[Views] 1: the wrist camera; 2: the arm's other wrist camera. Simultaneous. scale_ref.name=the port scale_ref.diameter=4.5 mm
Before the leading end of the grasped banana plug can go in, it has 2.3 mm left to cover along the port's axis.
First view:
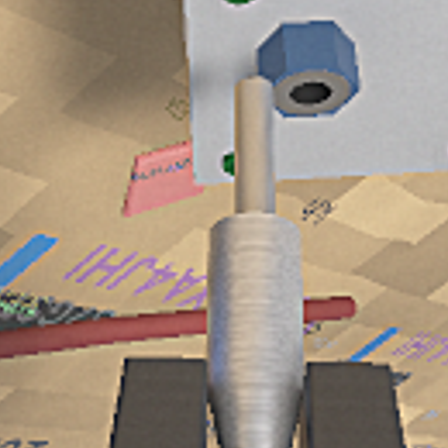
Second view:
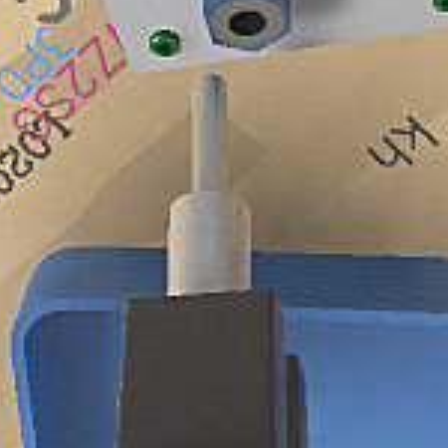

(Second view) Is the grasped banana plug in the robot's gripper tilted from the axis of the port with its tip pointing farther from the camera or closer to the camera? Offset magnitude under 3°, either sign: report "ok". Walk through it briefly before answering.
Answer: Tip at [210, 79]
20 mm back along its center line: [209, 226]
If it were straight, that would be at [211, 219]
The difference has a component of 8.0 px farther from the camera
At about 5.02 px/mm, that's 8.0 / 5.02 = 1.6 mm
Its back end leans asin(1.6 / 20) = 5° that way, so its tip points closer to the camera
Answer: closer

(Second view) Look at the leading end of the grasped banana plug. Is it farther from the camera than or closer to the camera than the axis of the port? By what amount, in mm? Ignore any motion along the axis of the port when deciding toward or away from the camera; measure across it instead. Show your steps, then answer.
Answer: The second view: tip at [210, 79], port at [247, 23]
The first view: tip at [254, 83], port at [310, 93]
Let g be the gap along the axis, d the offset away from the second view's camera, and s the offset to the right in the second view
s ≈ -4.5 mm
In the second view it looks 6.5 mm out along the axis: 0.74 g + 0.68 d + 0.01 s = 6.5
In the first view it looks -5.6 mm across the axis (right is positive): -0.96 d - 0.3 s = -5.6
Solving: g = 2.2 mm, d = 7.2 mm
Answer: 7.2 mm farther

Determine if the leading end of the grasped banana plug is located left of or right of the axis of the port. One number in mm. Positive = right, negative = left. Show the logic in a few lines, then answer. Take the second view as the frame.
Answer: Tip at [210, 79], port at [247, 23]
Gap along the axis ≈ 2.3 mm
Pushed straight in, it lands at [210, 65]
Its miss has a component of 38.3 px left
Scale that way ≈ 8.5 px/mm
Offset = 38.3 / 8.5 = 4.5 mm
Answer: -4.5
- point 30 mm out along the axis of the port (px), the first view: [341, 353]
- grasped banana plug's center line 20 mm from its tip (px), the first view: [254, 254]
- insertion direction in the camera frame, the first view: [-0.02, -0.85, 0.53]
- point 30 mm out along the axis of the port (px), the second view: [255, 242]
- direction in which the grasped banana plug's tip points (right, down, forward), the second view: [0.06, -0.83, 0.55]
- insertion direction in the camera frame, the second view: [0.05, -0.79, 0.62]
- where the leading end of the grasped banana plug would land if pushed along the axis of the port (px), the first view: [252, 65]
